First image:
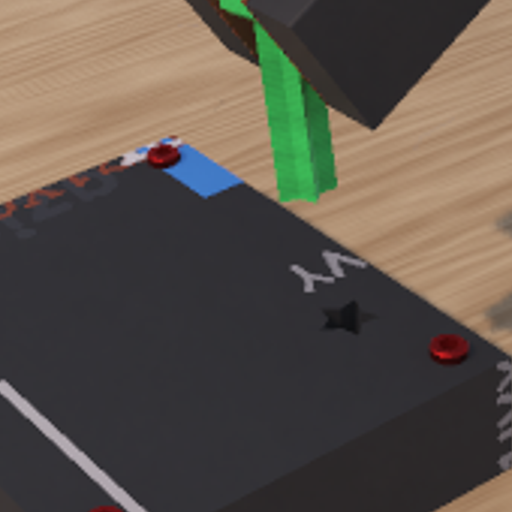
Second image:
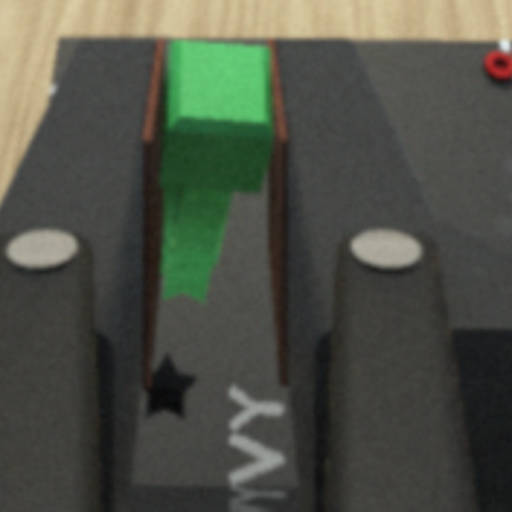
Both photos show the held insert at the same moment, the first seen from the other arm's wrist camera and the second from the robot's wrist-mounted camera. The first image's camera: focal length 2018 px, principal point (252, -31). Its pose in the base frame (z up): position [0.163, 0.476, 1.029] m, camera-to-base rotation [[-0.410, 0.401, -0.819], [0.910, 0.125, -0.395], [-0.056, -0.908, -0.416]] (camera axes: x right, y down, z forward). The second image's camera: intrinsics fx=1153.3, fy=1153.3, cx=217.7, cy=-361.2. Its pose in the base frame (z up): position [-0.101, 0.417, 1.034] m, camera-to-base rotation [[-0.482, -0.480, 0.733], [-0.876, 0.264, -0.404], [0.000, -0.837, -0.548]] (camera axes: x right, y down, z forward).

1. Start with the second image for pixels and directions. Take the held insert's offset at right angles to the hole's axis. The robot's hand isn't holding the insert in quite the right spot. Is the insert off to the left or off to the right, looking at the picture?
It's off to the right.
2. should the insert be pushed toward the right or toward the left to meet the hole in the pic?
toward the left
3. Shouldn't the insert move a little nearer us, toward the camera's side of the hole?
Yes
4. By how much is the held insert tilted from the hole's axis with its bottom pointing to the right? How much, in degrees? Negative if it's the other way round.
-7
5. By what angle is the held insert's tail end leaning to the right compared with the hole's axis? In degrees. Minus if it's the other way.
7
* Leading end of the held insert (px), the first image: (305, 191)
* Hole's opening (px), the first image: (346, 318)
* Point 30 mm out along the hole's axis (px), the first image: (338, 114)
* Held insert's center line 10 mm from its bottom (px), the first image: (295, 118)
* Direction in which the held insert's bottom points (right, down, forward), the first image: [0.13, 0.94, 0.32]
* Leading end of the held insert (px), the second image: (183, 272)
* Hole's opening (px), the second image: (166, 388)
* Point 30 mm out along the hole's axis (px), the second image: (159, 256)
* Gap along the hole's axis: 19.5 mm
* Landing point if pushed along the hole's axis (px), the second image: (186, 355)
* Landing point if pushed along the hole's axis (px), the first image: (312, 321)
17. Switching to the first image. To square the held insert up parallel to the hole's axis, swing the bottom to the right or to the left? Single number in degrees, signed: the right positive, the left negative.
-4
